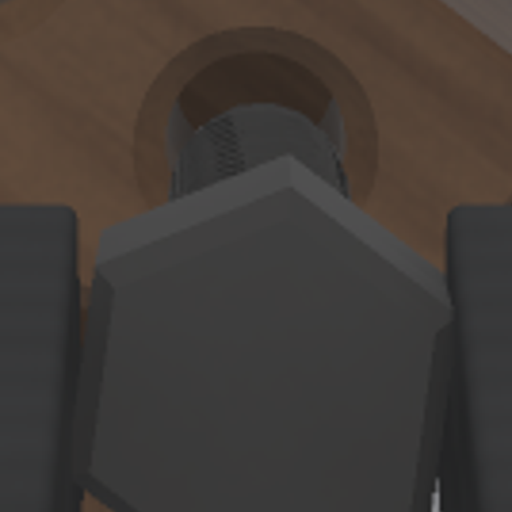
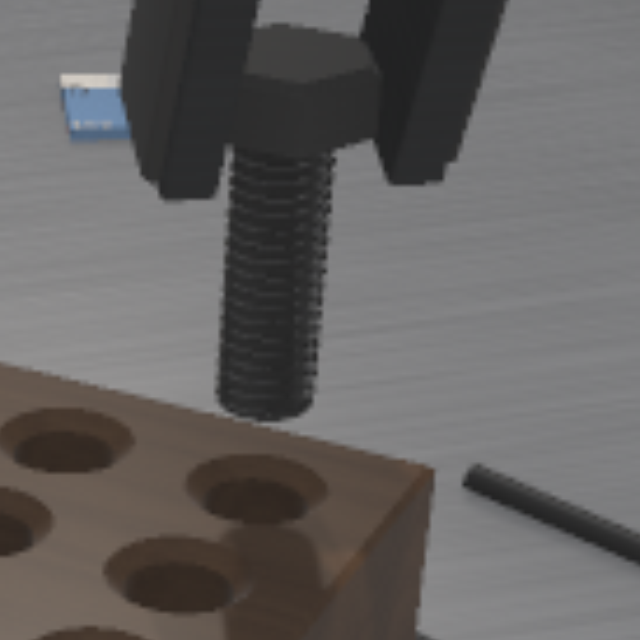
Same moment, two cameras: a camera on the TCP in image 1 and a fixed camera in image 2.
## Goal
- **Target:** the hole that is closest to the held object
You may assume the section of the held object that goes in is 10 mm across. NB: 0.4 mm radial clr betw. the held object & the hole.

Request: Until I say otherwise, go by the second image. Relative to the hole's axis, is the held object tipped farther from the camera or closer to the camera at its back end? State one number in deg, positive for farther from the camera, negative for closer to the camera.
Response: 0.3
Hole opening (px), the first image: (255, 149)
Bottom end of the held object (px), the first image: (259, 190)
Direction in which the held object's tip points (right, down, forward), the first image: [0.01, -0.01, 1.00]
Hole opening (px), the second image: (256, 488)
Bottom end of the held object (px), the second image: (264, 400)
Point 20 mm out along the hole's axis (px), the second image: (270, 310)
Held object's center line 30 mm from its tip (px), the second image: (286, 115)
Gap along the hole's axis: 10 mm
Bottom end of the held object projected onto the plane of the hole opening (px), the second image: (257, 487)
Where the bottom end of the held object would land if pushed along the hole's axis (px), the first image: (258, 147)
